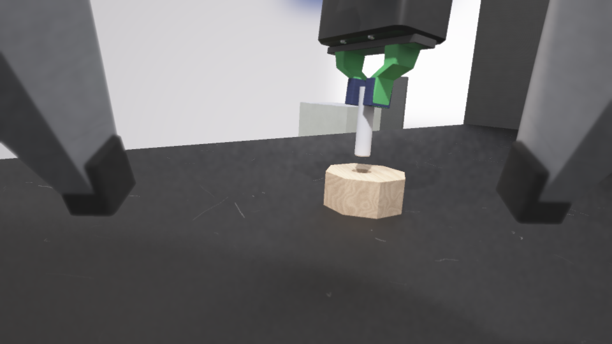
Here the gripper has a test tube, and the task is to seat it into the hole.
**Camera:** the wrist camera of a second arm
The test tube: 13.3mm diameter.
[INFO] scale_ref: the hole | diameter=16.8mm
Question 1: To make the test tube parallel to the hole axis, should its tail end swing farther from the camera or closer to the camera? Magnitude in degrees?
0°
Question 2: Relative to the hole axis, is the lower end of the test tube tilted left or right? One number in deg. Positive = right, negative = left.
0
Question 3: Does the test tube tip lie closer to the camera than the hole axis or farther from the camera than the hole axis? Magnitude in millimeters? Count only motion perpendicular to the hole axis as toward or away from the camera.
Unclear from this view: probably between 8.0 mm closer and 10.0 mm farther. A closer look or another angle would help.
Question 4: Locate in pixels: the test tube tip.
x=362, y=155
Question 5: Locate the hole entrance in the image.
x=361, y=170
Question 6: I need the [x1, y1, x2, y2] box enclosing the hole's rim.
[351, 168, 371, 173]
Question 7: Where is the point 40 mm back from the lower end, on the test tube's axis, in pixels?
x=366, y=108
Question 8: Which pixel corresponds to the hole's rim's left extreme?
x=351, y=170
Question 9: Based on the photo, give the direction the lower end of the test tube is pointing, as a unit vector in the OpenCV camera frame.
[-0.05, 0.98, 0.22]
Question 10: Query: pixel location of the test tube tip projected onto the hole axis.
x=362, y=155
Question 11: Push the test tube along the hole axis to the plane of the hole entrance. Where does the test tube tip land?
x=360, y=170
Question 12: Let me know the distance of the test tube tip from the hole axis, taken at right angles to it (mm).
0.7 mm
